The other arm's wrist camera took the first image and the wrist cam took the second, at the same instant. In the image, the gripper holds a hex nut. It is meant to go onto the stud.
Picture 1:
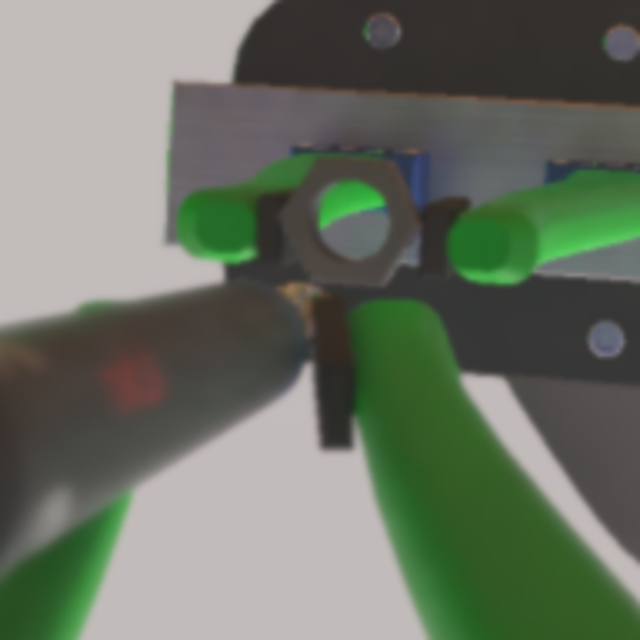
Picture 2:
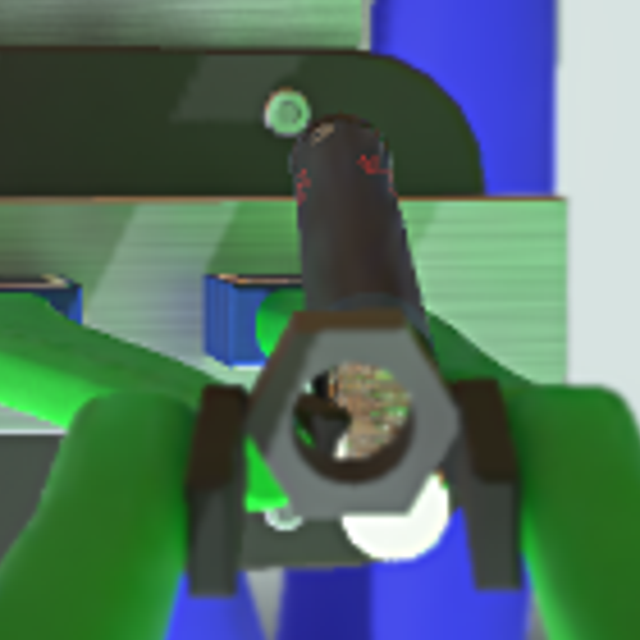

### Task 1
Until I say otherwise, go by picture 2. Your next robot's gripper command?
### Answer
Tilt the hex nut's rear end 3 deg further from the camera, pivoting on its leading end. Move the hex nut 0.16 cm to the right and 0.79 cm further from the camera. Then push it straight on.
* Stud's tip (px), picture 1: (301, 322)
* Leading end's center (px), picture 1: (348, 222)
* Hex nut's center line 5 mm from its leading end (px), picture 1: (356, 218)
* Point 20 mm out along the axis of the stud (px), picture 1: (336, 308)
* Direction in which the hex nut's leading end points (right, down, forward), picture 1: [-0.17, -0.02, -0.98]
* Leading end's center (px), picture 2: (348, 398)
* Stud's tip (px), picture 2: (395, 509)
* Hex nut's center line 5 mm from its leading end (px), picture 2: (352, 424)
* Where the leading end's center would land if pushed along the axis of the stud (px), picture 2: (346, 376)
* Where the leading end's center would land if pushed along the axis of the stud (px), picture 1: (341, 222)
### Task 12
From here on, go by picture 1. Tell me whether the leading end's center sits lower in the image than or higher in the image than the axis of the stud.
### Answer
Higher
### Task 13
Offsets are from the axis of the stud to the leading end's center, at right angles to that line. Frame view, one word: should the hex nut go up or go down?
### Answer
down
